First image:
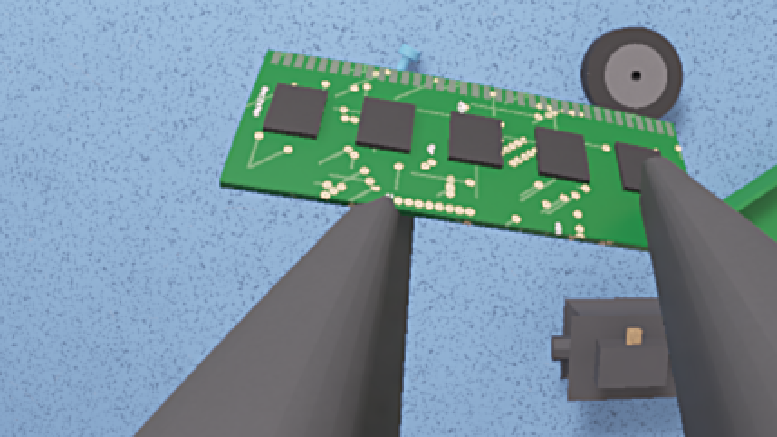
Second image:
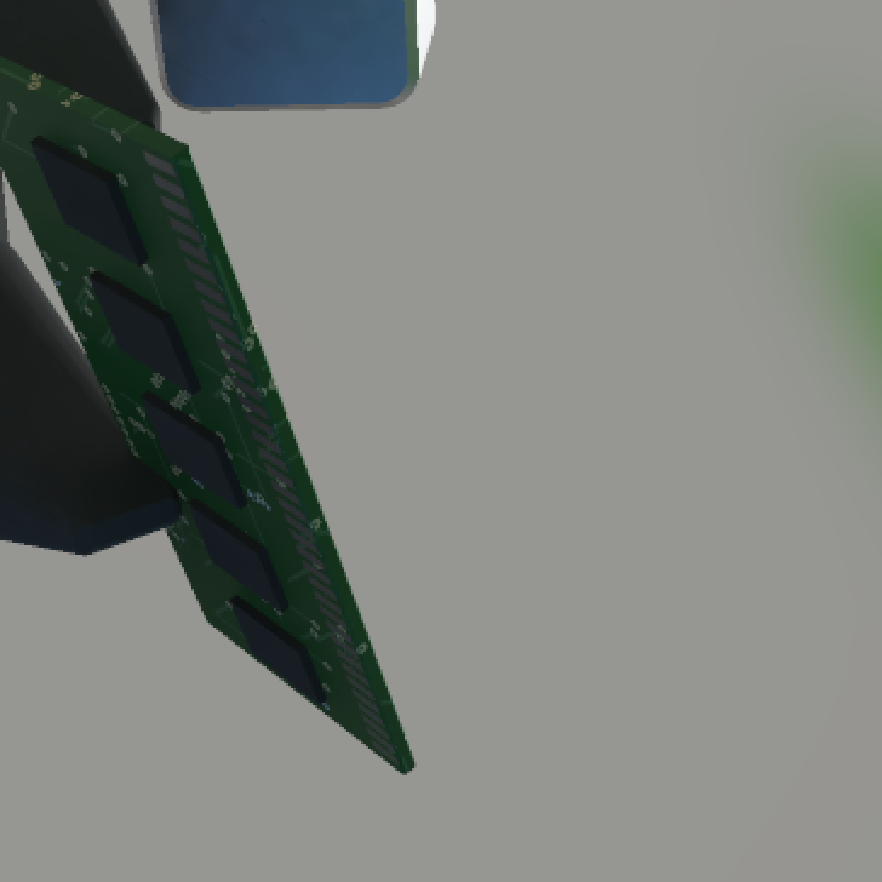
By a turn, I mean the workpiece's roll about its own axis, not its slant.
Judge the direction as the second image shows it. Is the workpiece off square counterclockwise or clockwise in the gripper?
Counterclockwise
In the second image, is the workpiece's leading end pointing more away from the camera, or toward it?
Toward
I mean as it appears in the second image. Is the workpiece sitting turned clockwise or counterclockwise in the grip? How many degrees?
Counterclockwise, 18°
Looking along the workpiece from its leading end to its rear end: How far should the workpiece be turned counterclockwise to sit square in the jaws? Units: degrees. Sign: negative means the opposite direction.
-18
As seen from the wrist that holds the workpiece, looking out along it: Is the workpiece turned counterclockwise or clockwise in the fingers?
Clockwise
